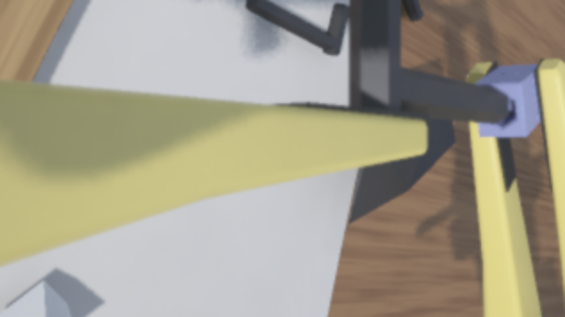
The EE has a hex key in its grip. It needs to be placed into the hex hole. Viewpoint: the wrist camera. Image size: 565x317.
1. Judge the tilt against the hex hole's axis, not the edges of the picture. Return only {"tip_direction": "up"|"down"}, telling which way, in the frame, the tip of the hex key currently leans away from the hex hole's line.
{"tip_direction": "down"}

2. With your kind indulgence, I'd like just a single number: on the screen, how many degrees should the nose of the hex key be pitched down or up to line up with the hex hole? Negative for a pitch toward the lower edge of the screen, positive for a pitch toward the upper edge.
+17°

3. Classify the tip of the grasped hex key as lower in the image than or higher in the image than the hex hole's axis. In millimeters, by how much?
1.8 mm higher

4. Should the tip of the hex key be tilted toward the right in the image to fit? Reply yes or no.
no

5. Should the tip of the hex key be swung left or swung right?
It should be swung left.

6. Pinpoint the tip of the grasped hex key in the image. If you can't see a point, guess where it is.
(494, 106)

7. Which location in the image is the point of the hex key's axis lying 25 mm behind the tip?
(453, 99)

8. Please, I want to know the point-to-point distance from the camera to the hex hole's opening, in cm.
17.0 cm

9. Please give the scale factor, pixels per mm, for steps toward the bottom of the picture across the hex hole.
4.0

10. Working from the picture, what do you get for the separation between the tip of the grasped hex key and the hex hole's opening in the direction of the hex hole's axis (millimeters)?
2.9

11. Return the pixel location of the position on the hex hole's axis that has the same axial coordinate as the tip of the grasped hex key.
(496, 113)

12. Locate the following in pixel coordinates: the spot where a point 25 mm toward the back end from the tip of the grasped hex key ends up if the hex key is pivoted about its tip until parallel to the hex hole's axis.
(459, 136)

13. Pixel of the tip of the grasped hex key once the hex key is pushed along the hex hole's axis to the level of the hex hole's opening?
(498, 103)
